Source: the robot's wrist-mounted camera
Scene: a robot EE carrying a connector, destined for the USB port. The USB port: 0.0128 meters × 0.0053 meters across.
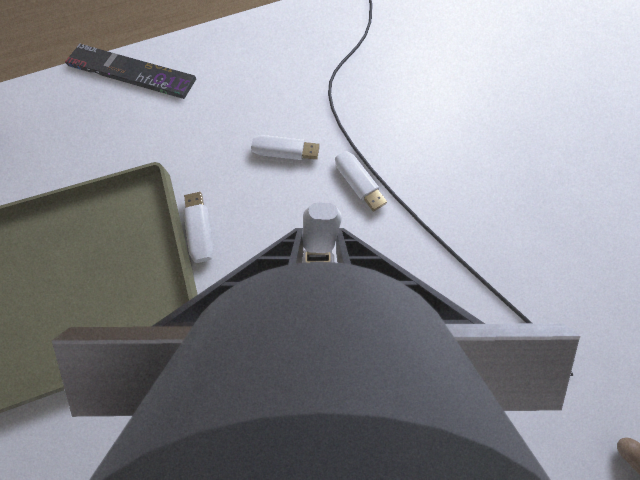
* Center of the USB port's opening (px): (317, 256)
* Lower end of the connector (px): (317, 250)
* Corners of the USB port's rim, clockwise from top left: (306, 252), (328, 252), (329, 260), (307, 261)
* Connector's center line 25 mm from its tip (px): (320, 234)
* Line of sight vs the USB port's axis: 17 degrees
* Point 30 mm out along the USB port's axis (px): (317, 238)
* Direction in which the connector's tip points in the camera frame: [-0.06, 0.35, 0.93]
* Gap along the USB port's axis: 11 mm
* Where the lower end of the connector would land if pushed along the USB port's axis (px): (317, 256)
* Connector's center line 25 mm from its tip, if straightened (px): (317, 234)

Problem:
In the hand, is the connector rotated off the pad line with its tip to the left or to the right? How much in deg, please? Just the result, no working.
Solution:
3 degrees left

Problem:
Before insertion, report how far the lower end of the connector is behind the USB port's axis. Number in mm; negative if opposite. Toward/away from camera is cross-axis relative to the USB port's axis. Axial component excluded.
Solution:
0

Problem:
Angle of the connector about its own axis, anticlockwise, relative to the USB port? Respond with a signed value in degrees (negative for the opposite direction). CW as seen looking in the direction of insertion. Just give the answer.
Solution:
-2

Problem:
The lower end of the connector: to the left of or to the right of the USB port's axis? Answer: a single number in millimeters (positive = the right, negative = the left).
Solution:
0

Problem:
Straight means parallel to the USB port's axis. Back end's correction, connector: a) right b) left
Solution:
b

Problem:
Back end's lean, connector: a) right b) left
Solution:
a
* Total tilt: 3 degrees
